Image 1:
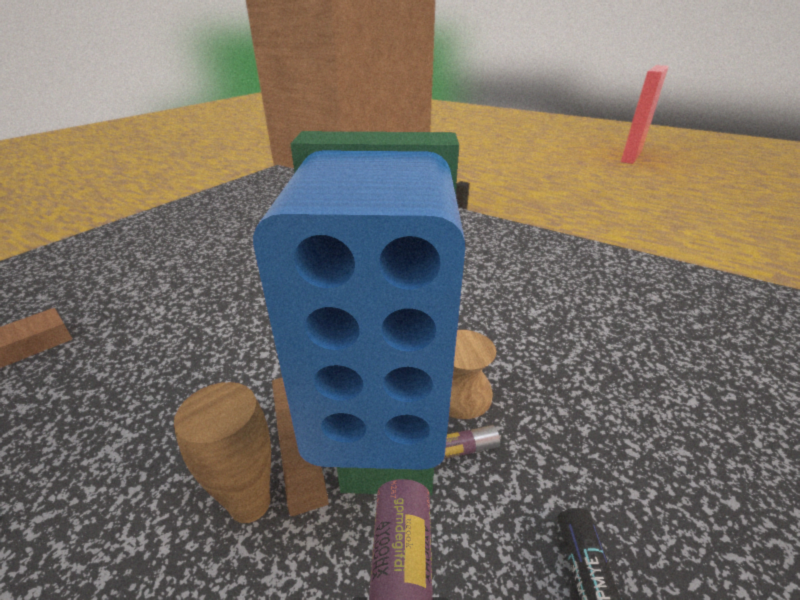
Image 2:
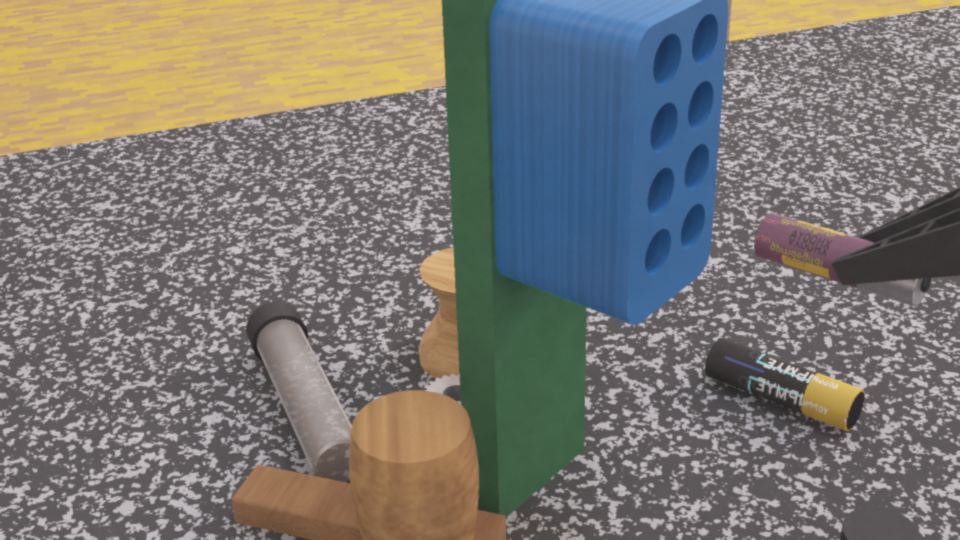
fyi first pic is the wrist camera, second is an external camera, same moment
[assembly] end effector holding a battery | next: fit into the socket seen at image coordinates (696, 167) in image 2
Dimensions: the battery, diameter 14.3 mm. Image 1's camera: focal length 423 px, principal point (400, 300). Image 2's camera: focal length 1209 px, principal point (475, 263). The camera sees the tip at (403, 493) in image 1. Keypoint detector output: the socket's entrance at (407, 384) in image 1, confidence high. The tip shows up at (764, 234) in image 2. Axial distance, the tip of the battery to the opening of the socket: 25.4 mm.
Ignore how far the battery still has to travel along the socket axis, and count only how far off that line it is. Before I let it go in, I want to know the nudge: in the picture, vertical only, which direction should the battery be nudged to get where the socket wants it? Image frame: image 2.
Up
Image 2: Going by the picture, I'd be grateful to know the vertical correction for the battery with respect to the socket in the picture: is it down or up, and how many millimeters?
Up, 13.9 mm
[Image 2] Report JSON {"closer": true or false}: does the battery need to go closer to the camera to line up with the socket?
{"closer": true}
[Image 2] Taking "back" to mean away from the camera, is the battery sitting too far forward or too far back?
too far back
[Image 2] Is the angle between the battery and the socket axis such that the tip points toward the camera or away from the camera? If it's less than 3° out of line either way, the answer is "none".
none
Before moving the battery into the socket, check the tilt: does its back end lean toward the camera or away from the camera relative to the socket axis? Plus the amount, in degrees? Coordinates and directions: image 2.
toward, 0.1°
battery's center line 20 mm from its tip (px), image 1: (401, 573)
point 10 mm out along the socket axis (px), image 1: (407, 411)
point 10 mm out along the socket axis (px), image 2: (725, 175)
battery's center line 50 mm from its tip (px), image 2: (923, 283)
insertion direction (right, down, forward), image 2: [-0.77, -0.30, 0.57]
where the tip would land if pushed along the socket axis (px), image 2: (692, 212)
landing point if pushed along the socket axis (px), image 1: (405, 419)
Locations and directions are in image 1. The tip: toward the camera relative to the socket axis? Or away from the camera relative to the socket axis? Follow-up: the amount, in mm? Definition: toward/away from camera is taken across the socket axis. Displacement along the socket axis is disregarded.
away, 15.6 mm
